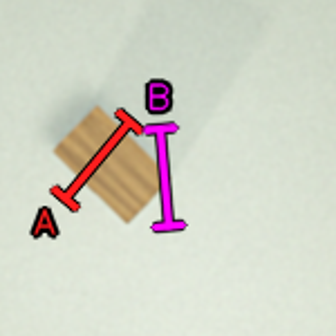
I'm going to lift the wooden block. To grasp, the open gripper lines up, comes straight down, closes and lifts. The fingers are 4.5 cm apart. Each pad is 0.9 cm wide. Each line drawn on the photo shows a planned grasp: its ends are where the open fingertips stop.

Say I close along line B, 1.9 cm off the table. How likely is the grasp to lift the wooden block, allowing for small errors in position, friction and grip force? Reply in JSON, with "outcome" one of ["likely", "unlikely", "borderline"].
{"outcome": "unlikely"}
